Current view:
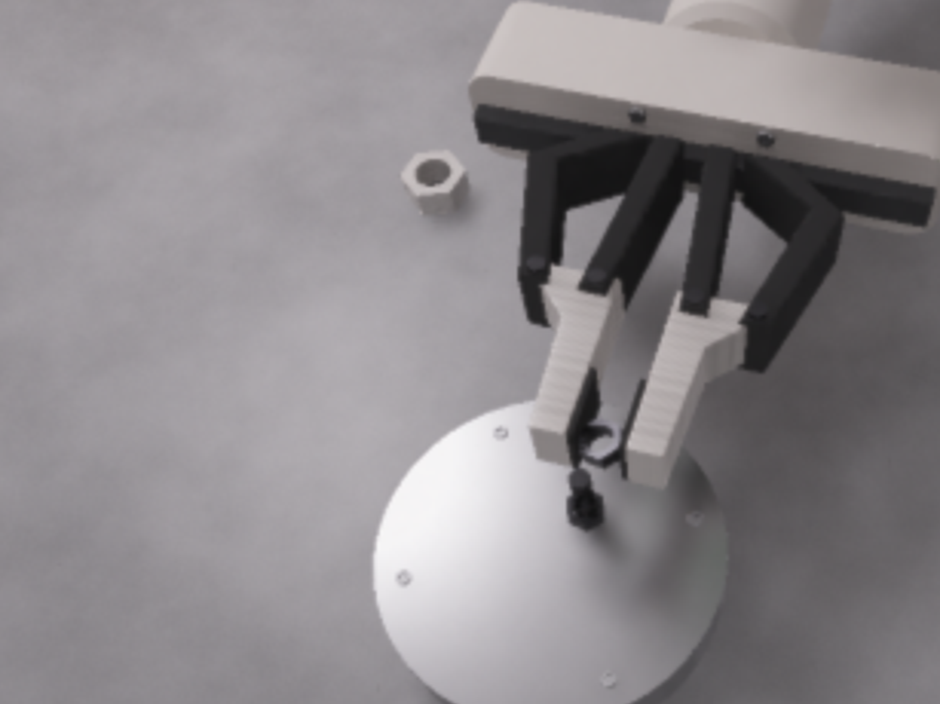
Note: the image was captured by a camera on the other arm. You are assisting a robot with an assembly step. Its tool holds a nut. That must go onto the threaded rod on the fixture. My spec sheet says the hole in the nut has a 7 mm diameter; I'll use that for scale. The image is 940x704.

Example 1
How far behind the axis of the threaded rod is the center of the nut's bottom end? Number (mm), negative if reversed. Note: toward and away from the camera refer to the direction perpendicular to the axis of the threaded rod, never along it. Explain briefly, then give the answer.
Leading end at (604,449), threaded rod at (579,477)
Gap along the axis ≈ 24.3 mm
Pushed straight on, it lands at (611,497)
Its miss has a component of 24.7 px toward the viewer
Scale that way ≈ 3.53 px/mm
Offset = 24.7 / 3.53 = 7.0 mm
Answer: -7.0

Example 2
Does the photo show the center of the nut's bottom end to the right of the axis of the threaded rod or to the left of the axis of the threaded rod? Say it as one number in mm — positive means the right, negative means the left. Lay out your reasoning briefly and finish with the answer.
Leading end at (604,449), threaded rod at (579,477)
Gap along the axis ≈ 24.3 mm
Pushed straight on, it lands at (611,497)
Its miss has a component of 28.4 px to the right
Scale that way ≈ 3.99 px/mm
Offset = 28.4 / 3.99 = 7.1 mm
Answer: 7.1

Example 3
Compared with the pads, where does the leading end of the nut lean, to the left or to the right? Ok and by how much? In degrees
Unclear from this view: somewhere between 11° left and 22° right. A closer look or another angle would help.
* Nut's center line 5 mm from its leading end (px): (599,438)
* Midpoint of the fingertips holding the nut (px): (597,458)
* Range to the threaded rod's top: 25.1 cm
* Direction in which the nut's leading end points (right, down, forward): [0.18, 0.49, 0.85]
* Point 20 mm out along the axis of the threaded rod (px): (571,438)
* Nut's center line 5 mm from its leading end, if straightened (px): (603,438)
